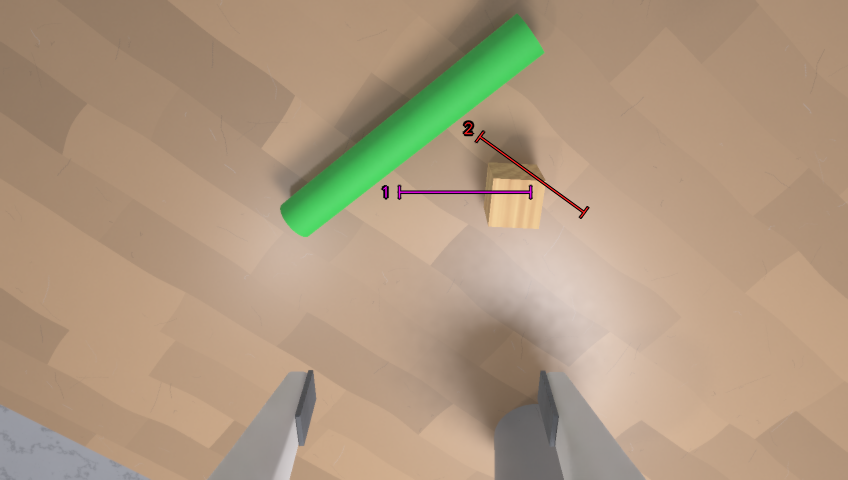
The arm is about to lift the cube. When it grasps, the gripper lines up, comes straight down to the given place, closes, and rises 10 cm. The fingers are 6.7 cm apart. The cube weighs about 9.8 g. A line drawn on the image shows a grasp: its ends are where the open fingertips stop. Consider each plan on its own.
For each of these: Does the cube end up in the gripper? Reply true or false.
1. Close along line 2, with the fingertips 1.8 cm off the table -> false
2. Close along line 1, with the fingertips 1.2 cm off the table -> false
